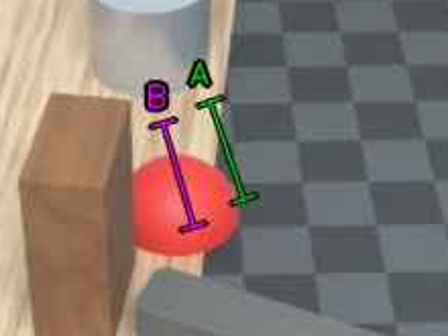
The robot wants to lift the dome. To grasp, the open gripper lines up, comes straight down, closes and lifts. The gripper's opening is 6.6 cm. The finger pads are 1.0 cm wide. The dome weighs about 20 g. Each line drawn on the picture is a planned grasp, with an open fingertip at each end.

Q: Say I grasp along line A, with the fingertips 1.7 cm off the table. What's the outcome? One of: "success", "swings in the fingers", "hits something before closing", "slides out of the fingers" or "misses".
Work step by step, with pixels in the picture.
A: Open fingertips: (210, 101) and (243, 199)
Way in: clear.
Between the pads: nothing. They close 0.1 cm to the side of it.
Answer: misses
